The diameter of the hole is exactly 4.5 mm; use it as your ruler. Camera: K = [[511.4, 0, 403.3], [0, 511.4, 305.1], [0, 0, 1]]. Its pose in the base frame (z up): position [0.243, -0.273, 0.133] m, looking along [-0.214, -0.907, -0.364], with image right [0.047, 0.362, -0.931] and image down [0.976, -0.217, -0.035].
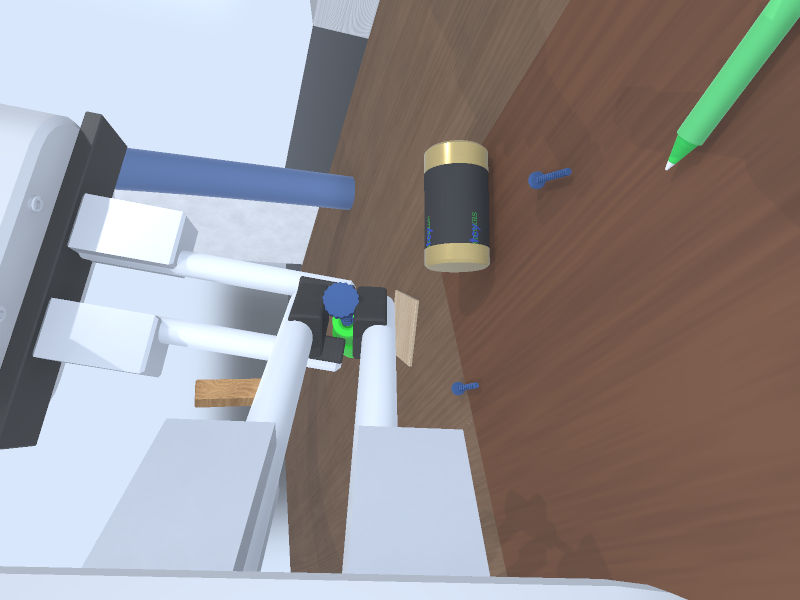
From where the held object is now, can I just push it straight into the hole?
Yes. It's lined up and straight, so push it straight in.
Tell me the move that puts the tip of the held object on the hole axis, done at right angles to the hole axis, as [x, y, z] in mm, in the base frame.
[-0.5, 0.0, 0.0]
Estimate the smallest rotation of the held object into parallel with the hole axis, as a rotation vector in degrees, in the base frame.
[-1, 0, 0]
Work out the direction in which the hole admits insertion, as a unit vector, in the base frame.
[0.00, -0.95, -0.31]
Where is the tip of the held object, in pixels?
(347, 320)
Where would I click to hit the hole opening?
(348, 321)
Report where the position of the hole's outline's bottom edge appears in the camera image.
(347, 327)
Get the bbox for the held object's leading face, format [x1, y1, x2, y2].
[341, 314, 353, 326]
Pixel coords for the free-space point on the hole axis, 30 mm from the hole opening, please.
(342, 299)
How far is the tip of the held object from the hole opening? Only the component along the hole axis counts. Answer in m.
Unclear from nearly end-on: probably 0.0000 to 0.0140 m. A side view would settle it.
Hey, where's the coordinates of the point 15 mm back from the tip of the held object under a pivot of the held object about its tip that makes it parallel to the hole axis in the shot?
(344, 310)
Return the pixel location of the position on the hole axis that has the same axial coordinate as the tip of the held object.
(347, 318)
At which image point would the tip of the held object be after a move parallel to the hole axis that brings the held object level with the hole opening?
(348, 322)
